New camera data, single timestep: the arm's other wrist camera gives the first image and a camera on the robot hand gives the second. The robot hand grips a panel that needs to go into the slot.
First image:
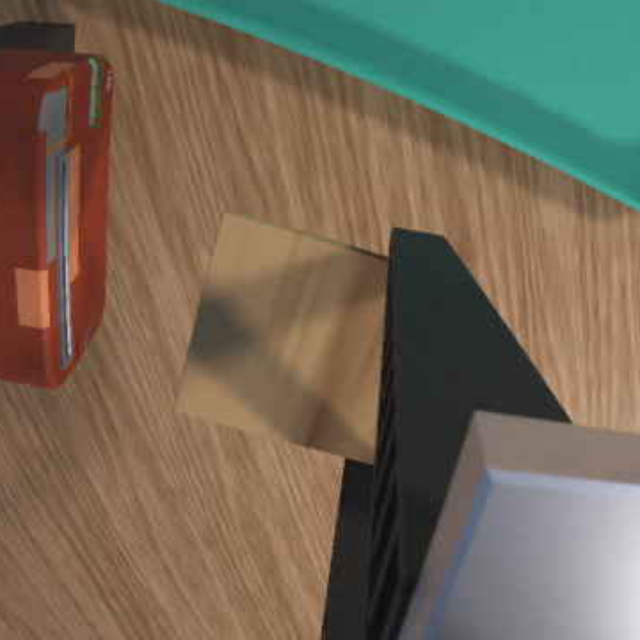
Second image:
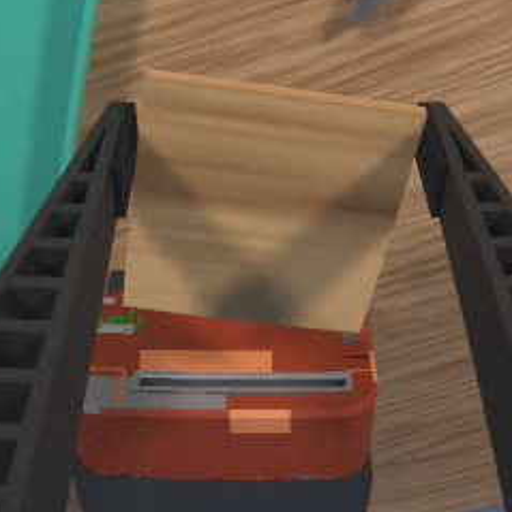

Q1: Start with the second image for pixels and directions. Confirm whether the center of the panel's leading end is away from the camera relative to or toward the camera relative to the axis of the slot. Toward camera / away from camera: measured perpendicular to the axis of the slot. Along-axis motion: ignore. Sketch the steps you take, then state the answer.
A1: The second image: leading end at (242, 317), slot at (242, 381)
The first image: leading end at (196, 316), slot at (65, 266)
Let g be the gap along the axis, d the offset away from the second image's camera, and s the offset to the right in the second image
s ≈ 0.3 mm
In the second image it looks 14.3 mm out along the axis: 0.66 g + 0.75 d = 14.3
In the first image it looks 30.6 mm out along the axis: 0.94 g + 0.29 d + 0.16 s = 30.6
Solving: g = 36.5 mm, d = -13.1 mm
Final answer: Toward

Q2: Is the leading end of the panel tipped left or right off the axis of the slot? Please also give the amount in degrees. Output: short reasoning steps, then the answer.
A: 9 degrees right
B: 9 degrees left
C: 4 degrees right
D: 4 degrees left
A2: Leading end at (242, 317)
50 mm back along its center line: (281, 125)
If it were straight, that would be at (239, 124)
The difference has a component of 41.6 px right
At about 5.33 px/mm, that's 41.6 / 5.33 = 7.8 mm
Its back end leans asin(7.8 / 50) = 9° that way, so its leading end points left
Final answer: B

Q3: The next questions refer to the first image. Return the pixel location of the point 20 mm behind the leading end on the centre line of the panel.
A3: (281, 341)

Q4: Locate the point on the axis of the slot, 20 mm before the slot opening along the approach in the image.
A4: (141, 277)

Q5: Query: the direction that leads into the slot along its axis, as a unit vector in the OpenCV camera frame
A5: [-0.98, -0.15, -0.09]

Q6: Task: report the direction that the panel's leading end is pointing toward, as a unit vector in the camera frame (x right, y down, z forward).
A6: [-0.94, -0.27, -0.18]

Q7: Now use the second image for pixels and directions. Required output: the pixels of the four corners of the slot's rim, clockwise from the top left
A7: (140, 376), (344, 376), (345, 385), (139, 384)

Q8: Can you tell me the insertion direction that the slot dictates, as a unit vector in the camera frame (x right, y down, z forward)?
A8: [0.00, 0.85, 0.52]

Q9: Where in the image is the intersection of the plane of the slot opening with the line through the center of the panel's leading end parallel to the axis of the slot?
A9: (244, 421)

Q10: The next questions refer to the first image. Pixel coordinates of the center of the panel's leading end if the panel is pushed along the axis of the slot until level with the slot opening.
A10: (44, 293)

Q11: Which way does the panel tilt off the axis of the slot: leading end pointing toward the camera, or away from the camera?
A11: Toward

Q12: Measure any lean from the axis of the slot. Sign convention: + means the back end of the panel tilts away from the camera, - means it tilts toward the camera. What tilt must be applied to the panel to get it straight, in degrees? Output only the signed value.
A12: -5

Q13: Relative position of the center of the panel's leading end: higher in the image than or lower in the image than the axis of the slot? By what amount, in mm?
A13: Lower, 7.1 mm
